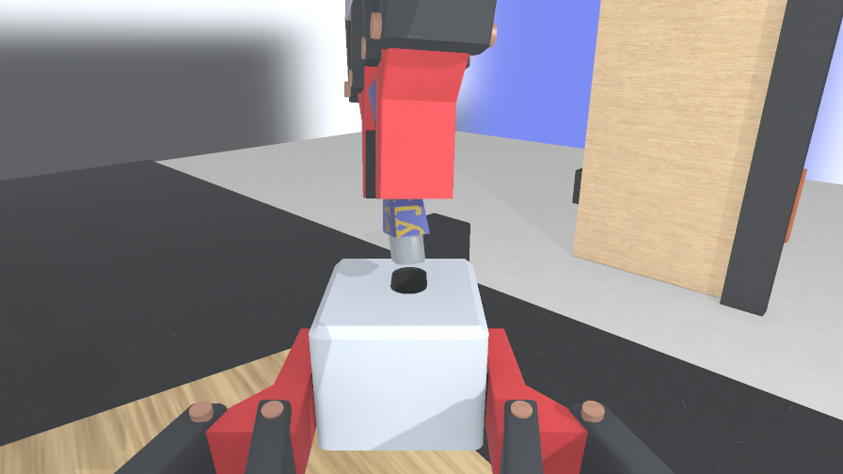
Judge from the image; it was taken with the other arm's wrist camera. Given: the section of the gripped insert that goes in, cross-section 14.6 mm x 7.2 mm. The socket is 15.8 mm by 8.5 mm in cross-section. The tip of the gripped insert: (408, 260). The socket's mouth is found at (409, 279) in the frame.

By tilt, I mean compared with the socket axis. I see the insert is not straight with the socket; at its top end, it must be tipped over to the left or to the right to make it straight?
It must be tipped to the right.

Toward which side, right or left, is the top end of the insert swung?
left

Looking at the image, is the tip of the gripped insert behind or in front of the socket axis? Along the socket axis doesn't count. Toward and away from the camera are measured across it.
in front

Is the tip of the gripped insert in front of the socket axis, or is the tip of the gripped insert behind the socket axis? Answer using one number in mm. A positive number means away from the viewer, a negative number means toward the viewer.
-5

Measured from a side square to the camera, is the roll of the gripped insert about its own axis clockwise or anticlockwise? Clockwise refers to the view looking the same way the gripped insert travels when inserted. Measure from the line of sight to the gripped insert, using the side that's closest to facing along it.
anticlockwise

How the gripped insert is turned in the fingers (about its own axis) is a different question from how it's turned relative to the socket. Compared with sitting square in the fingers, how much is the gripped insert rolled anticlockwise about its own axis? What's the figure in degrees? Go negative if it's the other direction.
-1

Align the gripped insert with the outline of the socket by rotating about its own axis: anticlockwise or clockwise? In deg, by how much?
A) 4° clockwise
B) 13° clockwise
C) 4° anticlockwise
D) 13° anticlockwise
B

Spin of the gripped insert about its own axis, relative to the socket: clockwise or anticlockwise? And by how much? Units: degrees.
13° anticlockwise

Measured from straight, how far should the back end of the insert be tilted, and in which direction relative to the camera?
15°, toward the camera

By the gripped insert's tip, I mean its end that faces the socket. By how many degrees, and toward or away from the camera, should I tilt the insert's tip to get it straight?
15 degrees, away from the camera.
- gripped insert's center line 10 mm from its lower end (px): (403, 221)
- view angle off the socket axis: 65°
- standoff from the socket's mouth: 8 mm
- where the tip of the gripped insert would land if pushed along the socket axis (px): (408, 288)
